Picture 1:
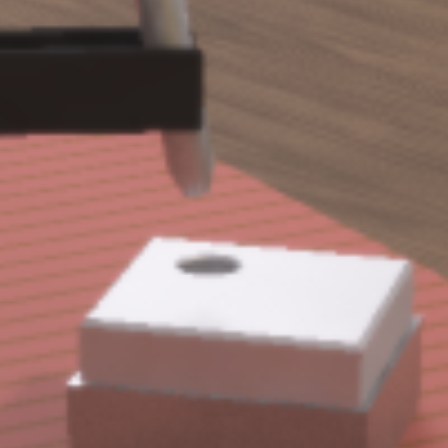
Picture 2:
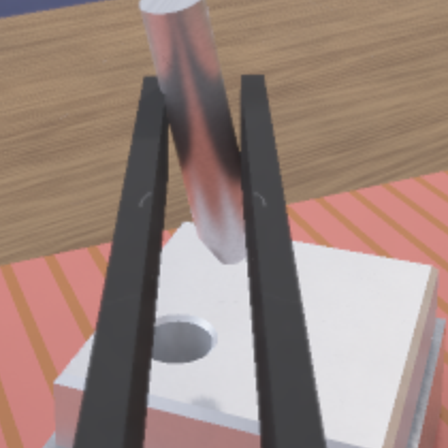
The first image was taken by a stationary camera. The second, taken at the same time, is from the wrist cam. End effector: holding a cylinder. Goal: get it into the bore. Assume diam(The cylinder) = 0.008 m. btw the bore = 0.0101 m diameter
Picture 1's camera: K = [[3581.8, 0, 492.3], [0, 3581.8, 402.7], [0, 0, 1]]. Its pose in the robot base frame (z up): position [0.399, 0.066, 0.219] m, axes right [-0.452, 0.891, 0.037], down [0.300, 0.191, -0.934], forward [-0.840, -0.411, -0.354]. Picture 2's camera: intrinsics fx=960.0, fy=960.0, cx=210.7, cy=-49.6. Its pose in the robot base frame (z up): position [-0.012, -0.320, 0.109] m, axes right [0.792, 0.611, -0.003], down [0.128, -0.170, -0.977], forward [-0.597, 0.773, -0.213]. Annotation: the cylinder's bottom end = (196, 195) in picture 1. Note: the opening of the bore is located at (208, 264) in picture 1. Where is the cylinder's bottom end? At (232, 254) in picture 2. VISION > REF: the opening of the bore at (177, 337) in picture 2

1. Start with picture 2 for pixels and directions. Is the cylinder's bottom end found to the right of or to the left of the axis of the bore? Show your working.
Tip at (232, 254), bore at (177, 337)
Gap along the axis ≈ 14.6 mm
Pushed straight in, it lands at (231, 350)
Its miss has a component of 54.7 px to the right
Scale that way ≈ 7.16 px/mm
Offset = 54.7 / 7.16 = 7.6 mm
Answer: Right

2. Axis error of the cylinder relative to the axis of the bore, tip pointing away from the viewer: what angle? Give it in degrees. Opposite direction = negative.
+10

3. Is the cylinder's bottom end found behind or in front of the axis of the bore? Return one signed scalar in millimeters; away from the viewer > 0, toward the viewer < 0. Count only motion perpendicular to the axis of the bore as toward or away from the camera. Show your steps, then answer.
Picture 2: tip at (232, 254), bore at (177, 337)
Picture 1: tip at (196, 195), bore at (208, 264)
Let g be the gap along the axis, d the offset away from picture 2's camera, and s the offset to the right in picture 2
s ≈ 7.6 mm
In picture 2 it looks 10.3 mm out along the axis: 0.83 g + 0.56 d - 0.02 s = 10.3
In picture 1 it looks -2.0 mm across the axis (right is positive): 0.99 d + 0.13 s = -2.0
Solving: g = 14.6 mm, d = -3.0 mm
Answer: -3.0

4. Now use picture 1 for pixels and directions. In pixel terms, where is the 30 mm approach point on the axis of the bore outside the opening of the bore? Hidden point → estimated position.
(210, 91)

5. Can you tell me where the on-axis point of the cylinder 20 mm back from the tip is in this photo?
(174, 75)

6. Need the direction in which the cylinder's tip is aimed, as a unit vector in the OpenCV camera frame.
[0.17, 0.97, 0.20]

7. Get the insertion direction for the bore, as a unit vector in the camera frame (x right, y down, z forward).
[-0.04, 0.93, 0.35]

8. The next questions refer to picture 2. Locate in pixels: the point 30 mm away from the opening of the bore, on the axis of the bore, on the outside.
(174, 139)

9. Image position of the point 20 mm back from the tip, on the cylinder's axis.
(202, 130)

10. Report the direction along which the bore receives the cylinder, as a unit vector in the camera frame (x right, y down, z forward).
[0.00, 0.98, 0.21]

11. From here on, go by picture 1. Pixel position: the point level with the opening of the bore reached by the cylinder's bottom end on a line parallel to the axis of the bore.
(196, 280)

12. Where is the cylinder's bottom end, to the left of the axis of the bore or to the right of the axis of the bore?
Left
